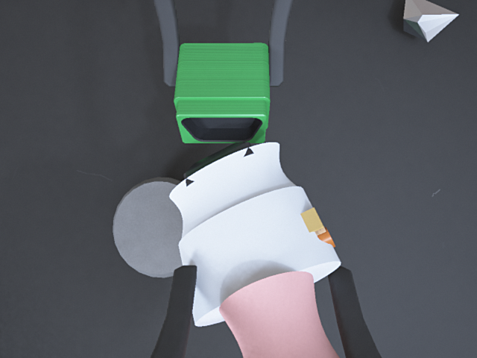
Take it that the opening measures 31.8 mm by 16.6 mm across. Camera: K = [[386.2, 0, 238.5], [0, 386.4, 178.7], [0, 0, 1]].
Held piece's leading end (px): (219, 159)
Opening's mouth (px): (222, 130)
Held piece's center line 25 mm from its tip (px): (237, 210)
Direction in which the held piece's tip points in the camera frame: [-0.28, -0.76, 0.58]
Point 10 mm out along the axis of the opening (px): (221, 151)
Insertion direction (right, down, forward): [0.01, -0.89, 0.46]
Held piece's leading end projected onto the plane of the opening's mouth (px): (220, 127)
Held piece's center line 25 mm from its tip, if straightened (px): (216, 218)
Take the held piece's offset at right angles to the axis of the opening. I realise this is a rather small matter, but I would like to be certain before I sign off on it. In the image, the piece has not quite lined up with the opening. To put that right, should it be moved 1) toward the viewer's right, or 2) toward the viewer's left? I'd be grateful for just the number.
1
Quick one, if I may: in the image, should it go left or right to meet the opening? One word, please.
right
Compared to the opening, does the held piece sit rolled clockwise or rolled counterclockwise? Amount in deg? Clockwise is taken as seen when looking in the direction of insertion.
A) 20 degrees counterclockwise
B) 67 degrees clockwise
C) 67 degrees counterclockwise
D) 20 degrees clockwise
A
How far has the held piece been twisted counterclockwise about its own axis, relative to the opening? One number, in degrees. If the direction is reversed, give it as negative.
20
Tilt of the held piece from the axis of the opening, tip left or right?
Left
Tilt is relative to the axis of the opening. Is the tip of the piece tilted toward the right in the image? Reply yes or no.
no
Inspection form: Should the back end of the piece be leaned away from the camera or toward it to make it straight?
The back end should be leaned 11° away from the camera.
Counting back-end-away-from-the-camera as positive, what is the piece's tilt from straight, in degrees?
-11 degrees
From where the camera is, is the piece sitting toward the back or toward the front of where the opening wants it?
front
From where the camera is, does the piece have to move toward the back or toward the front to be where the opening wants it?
back
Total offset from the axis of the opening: 2.2 mm
